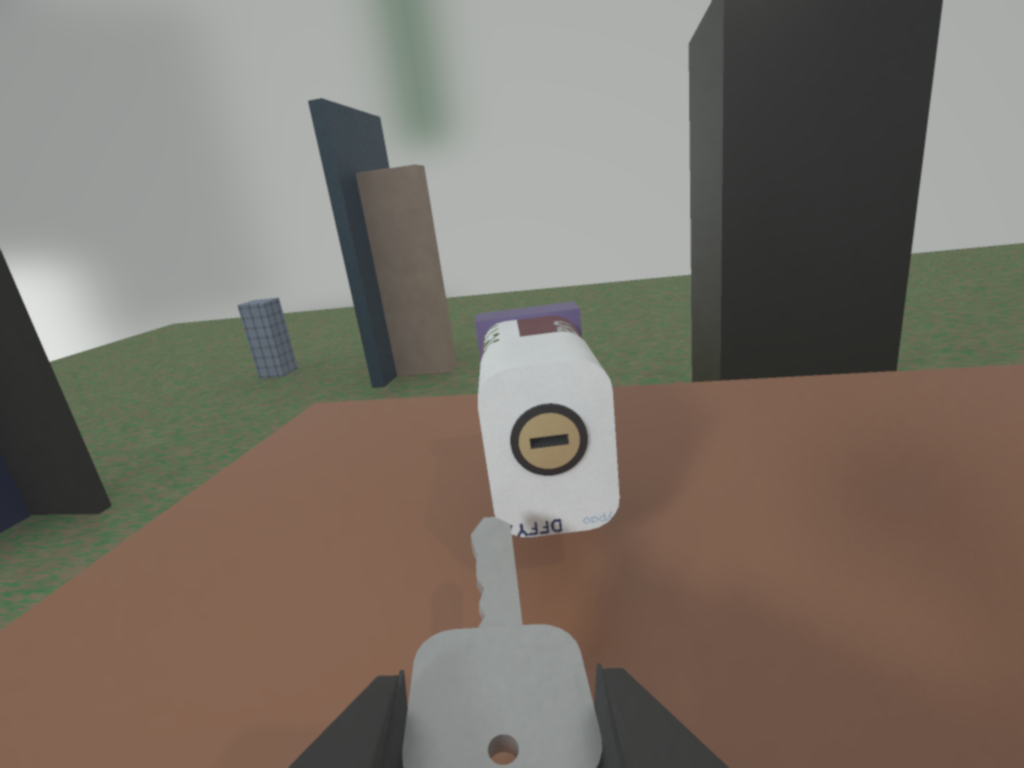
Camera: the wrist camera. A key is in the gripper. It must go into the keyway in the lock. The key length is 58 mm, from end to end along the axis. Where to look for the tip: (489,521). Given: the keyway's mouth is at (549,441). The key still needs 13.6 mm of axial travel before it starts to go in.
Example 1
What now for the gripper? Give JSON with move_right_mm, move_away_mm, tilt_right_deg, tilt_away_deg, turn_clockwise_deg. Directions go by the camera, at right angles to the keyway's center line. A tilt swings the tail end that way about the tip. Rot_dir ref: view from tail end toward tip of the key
{"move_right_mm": 15.6, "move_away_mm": -11.9, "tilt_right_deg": -2, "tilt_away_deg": 0, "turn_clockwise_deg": -7}
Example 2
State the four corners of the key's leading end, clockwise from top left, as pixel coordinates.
(483,517), (495,517), (495,525), (484,526)
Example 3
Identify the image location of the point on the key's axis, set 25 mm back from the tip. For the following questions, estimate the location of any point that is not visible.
(494,600)
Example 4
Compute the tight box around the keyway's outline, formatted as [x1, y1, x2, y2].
[529, 433, 569, 449]
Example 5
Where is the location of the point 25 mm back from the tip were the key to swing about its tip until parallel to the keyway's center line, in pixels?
(488,601)
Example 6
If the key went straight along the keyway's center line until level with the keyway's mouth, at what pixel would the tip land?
(490,490)
